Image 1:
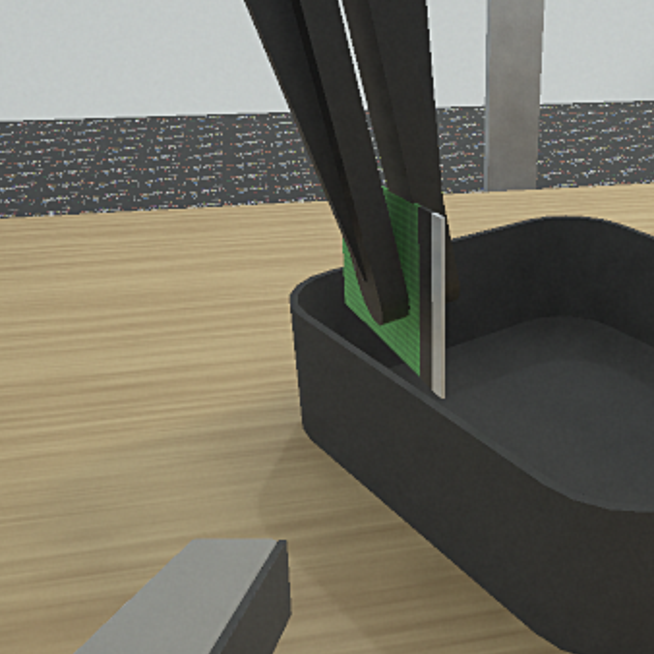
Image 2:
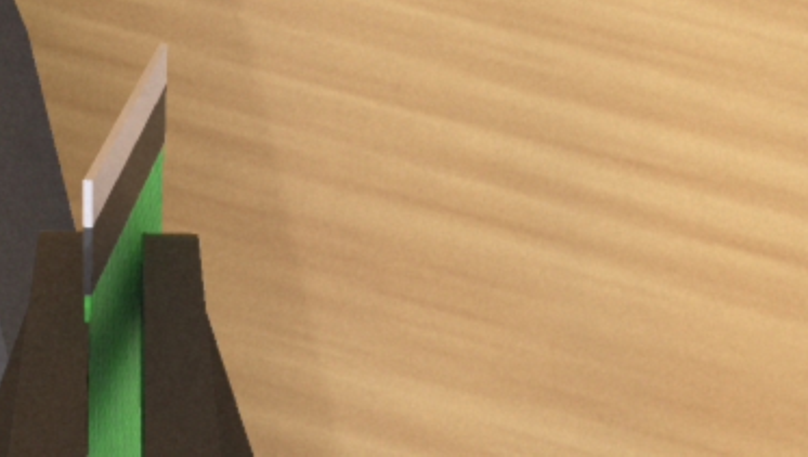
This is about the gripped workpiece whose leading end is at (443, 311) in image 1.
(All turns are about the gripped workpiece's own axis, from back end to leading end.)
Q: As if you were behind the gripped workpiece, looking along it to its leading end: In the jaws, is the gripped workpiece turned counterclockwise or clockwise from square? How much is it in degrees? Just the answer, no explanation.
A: 13° counterclockwise
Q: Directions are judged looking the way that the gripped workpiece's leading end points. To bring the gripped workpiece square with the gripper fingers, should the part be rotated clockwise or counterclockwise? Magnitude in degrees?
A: 13° clockwise
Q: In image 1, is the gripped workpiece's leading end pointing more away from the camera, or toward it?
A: toward
